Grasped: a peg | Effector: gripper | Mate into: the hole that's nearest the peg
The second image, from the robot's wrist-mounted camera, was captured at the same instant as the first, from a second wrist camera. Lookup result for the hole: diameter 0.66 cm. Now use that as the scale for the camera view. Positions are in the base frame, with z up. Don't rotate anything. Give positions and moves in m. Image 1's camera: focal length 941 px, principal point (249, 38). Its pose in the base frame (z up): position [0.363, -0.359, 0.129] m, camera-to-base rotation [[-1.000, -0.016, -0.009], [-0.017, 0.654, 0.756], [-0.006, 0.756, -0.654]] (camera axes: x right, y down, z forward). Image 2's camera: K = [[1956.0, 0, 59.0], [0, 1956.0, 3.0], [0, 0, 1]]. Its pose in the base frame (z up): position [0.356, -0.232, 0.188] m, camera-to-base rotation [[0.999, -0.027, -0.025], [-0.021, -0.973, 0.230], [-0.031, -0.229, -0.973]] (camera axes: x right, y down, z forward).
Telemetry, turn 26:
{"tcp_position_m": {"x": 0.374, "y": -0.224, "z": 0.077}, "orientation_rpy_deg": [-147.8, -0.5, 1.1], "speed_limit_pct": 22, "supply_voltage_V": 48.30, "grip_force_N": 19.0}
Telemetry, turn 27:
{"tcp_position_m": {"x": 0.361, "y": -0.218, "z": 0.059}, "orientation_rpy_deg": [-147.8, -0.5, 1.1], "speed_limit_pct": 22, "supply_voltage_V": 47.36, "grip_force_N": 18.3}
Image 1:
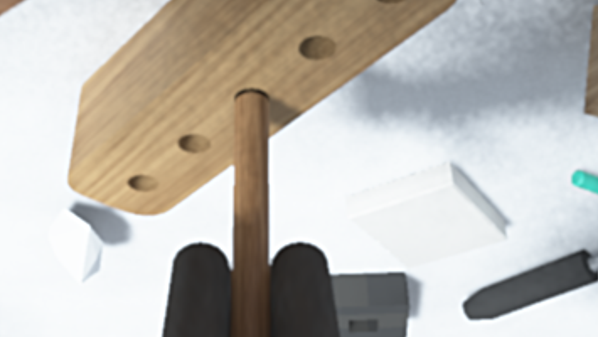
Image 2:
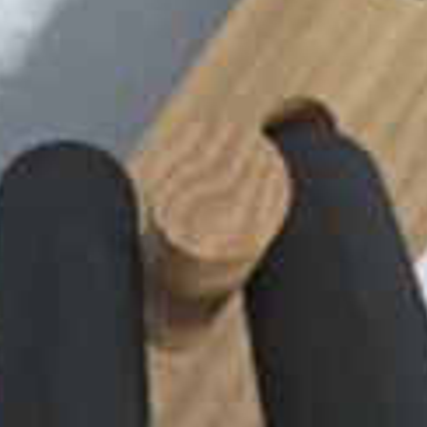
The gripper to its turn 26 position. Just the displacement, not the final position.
{"x": 0.013, "y": -0.006, "z": 0.018}
